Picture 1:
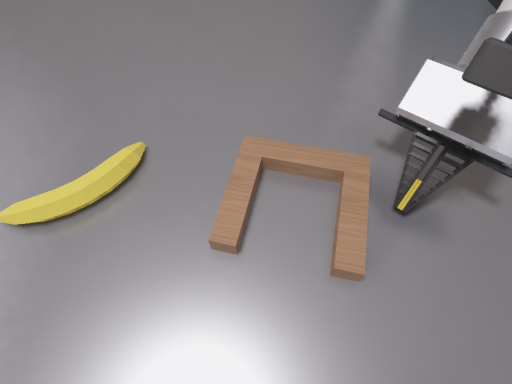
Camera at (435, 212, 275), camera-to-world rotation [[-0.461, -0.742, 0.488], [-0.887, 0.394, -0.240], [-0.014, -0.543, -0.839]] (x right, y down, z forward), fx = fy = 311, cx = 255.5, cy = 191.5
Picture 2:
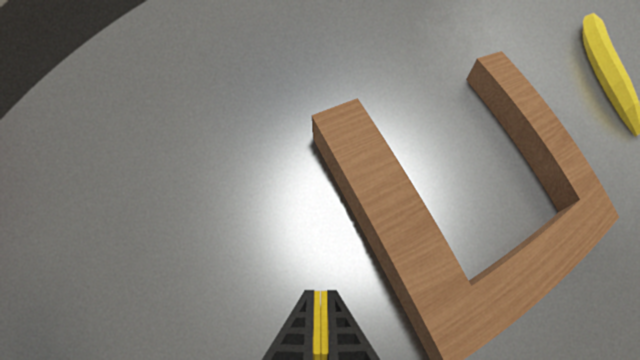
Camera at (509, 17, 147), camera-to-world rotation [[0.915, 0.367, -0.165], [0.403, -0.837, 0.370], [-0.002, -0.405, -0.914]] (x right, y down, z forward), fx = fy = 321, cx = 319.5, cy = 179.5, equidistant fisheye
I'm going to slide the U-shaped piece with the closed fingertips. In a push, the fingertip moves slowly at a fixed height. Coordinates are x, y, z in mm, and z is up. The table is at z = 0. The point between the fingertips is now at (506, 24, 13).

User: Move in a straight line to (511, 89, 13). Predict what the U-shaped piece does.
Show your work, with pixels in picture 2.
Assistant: The push goes from (320, 295) to (386, 168).
In picture 2, it goes mostly up.
The center of mass is at (499, 199).
The push's line passes left of the center of mass.
Pushing up, left of the center of mass, turns it clockwise.
Answer: It slides, and turns clockwise by about 15° (seen from above).

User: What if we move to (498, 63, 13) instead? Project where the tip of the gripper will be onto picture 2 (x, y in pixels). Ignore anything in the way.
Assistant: (340, 207)

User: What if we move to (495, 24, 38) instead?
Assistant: (292, 278)

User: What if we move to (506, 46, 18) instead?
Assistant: (342, 246)

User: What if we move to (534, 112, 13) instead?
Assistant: (442, 149)

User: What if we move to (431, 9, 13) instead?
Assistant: (158, 251)

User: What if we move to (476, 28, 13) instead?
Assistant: (259, 258)
